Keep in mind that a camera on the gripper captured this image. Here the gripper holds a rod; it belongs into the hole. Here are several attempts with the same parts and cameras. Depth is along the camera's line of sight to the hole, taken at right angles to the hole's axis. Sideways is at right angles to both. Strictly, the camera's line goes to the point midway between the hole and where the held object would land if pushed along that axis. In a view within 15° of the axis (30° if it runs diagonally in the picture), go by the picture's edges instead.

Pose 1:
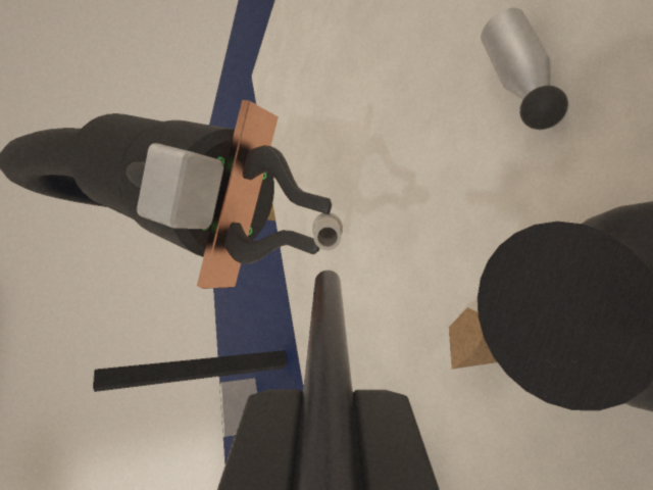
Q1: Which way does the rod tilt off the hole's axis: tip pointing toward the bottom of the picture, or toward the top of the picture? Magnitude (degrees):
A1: 0°
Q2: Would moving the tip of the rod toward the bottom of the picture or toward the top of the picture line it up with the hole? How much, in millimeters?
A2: 0 mm
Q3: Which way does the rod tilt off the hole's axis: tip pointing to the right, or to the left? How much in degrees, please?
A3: 0°
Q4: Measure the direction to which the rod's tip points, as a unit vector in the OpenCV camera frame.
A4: [0.01, -0.22, 0.98]
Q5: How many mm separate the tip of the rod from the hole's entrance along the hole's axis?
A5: Can't tell exactly when looking along the axis: probably 50 to 67 mm. A look from the side would settle it.

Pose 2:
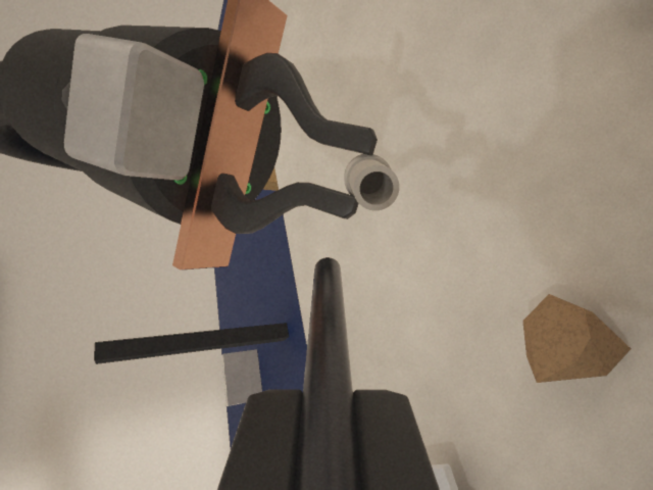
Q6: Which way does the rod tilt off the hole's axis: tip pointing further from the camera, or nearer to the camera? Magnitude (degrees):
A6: 0°
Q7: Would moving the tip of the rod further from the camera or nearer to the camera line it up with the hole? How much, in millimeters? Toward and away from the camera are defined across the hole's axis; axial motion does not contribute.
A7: Nearer, 17 mm
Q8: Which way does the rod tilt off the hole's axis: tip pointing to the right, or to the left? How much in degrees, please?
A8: 0°
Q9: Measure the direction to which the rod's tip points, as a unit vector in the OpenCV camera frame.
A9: [0.01, -0.29, 0.96]
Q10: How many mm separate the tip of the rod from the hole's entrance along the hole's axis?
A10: Can't tell exactly when looking along the axis: probably 0 to 8 mm. A look from the side would settle it.

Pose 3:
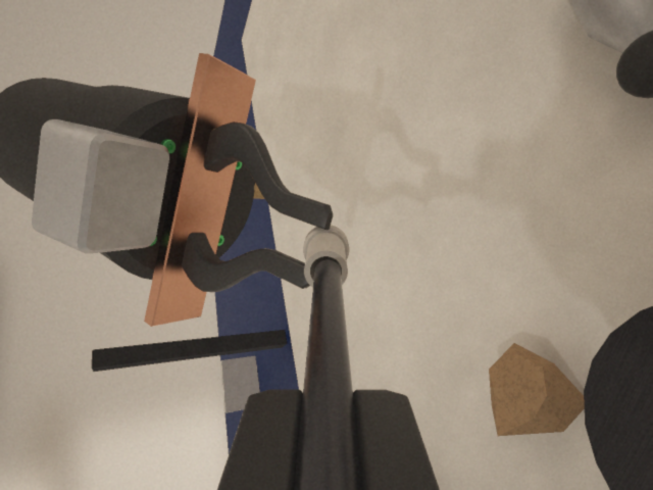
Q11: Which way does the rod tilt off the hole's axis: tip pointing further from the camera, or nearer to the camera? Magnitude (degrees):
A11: 0°
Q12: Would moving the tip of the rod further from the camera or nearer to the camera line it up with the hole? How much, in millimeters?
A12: 0 mm
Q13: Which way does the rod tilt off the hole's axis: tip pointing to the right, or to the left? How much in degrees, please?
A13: 0°
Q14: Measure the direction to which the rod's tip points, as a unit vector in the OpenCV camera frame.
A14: [0.01, -0.27, 0.96]
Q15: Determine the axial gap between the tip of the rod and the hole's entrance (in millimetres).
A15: 1 mm

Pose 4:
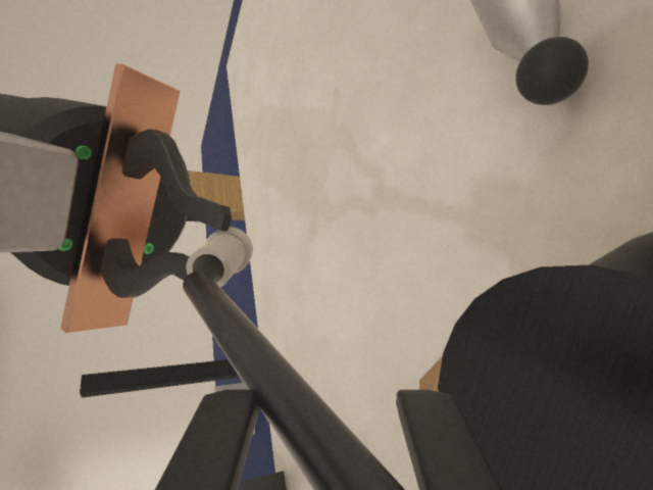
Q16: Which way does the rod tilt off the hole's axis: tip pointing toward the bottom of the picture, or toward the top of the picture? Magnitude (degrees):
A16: Up, 2°
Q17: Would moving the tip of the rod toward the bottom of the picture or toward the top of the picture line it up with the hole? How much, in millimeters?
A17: Up, 1 mm
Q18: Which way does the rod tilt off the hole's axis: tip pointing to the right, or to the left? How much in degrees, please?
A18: Left, 32°
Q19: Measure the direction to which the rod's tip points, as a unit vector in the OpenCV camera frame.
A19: [-0.53, -0.22, 0.82]
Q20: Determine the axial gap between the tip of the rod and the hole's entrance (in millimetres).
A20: 8 mm

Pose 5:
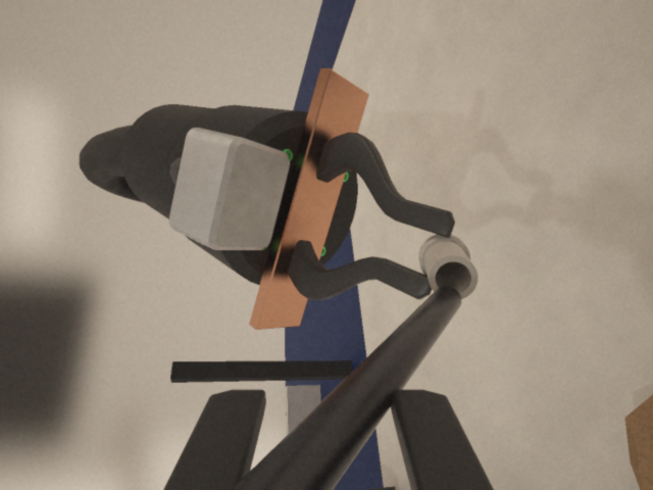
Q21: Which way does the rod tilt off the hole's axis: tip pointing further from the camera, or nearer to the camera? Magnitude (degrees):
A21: Further, 10°
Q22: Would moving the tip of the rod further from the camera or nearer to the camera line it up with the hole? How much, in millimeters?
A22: Nearer, 4 mm
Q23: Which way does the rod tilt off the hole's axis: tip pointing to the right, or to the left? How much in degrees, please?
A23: Right, 17°
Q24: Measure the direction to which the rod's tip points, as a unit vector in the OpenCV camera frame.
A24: [0.51, -0.14, 0.85]
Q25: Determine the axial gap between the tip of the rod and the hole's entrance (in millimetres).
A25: 1 mm

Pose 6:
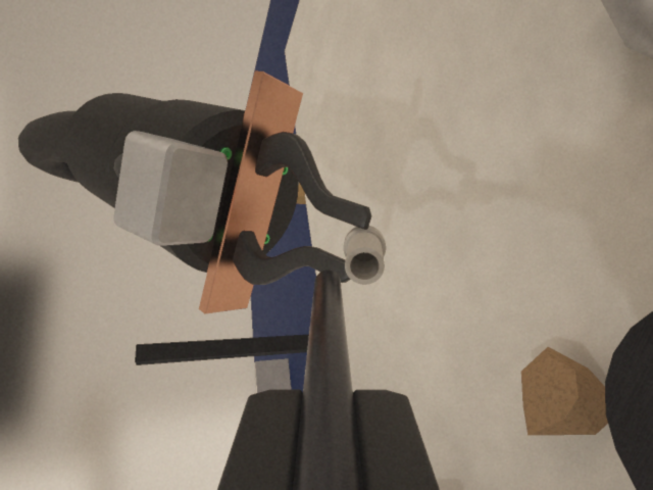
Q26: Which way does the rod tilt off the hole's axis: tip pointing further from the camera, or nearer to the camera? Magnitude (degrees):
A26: Further, 3°
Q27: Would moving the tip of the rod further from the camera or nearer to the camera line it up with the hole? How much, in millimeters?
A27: Nearer, 2 mm
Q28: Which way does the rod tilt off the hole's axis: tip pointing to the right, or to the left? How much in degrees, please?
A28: Left, 5°
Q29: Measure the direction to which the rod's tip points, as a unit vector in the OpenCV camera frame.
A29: [0.01, -0.22, 0.98]
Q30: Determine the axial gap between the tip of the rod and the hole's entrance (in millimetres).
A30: 13 mm

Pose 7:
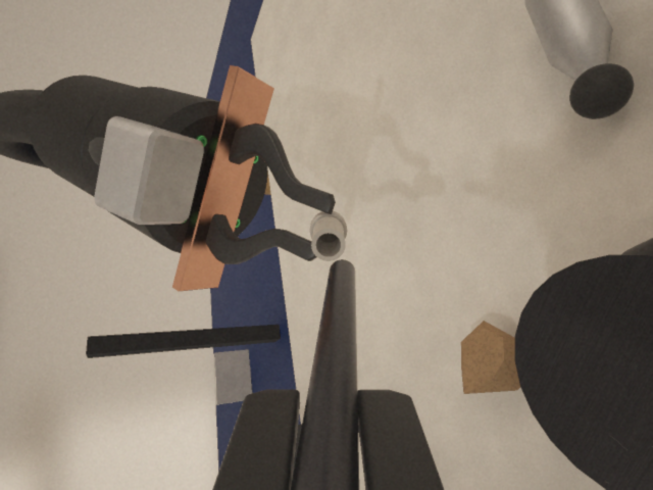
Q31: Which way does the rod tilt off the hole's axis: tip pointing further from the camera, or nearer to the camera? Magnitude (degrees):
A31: Further, 1°
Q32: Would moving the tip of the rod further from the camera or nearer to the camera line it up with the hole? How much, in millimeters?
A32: Further, 1 mm
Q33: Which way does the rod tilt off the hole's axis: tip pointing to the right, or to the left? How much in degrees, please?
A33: Right, 4°
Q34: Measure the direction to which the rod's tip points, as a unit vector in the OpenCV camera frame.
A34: [0.08, -0.28, 0.96]
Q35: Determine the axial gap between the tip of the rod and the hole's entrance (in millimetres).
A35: 30 mm
